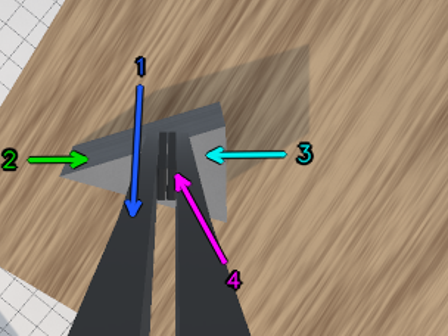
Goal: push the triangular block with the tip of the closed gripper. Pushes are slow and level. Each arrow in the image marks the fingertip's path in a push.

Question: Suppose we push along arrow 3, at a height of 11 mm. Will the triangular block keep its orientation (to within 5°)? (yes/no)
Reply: yes
